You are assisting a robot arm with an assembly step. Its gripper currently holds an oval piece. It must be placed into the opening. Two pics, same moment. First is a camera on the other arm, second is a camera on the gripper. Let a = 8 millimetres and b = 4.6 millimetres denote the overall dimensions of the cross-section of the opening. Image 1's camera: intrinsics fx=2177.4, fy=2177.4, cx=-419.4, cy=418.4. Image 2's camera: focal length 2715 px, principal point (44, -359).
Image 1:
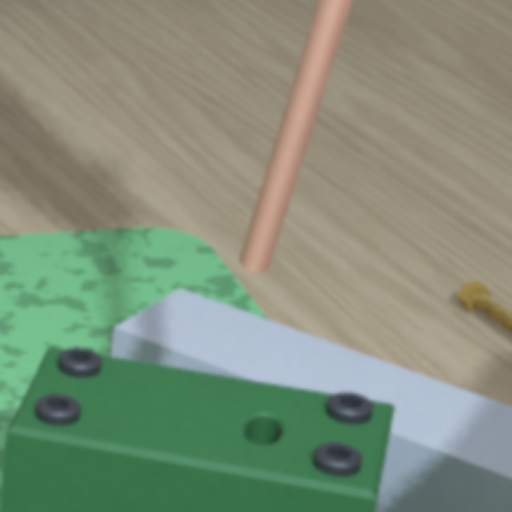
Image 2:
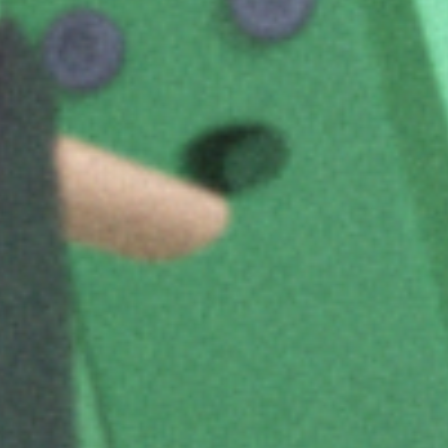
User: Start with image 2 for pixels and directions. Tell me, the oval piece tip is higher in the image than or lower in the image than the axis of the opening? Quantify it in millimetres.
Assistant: lower, 4 mm

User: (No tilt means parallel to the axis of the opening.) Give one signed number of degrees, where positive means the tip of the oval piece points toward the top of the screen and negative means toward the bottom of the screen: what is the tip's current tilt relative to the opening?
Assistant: -7

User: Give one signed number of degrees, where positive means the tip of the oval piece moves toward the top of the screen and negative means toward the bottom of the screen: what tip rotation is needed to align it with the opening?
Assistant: 7

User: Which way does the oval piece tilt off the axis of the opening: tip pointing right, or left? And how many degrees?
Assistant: right, 5°

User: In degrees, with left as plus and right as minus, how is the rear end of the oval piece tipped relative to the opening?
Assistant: +5°

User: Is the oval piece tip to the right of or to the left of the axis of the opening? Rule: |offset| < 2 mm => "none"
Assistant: none

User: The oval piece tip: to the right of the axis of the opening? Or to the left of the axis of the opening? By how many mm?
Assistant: right, 1 mm
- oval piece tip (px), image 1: (254, 261)
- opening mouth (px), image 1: (263, 428)
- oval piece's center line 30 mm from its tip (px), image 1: (324, 36)
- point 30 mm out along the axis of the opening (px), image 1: (296, 219)
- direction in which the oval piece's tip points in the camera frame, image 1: [-0.12, 0.86, 0.50]
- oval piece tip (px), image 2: (171, 226)
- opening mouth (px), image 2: (227, 160)
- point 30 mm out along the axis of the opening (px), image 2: (128, 159)
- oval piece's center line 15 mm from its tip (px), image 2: (91, 199)
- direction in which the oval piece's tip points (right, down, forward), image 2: [0.34, 0.29, 0.90]
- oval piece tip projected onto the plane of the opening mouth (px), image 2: (245, 219)
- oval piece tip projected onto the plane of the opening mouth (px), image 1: (230, 423)
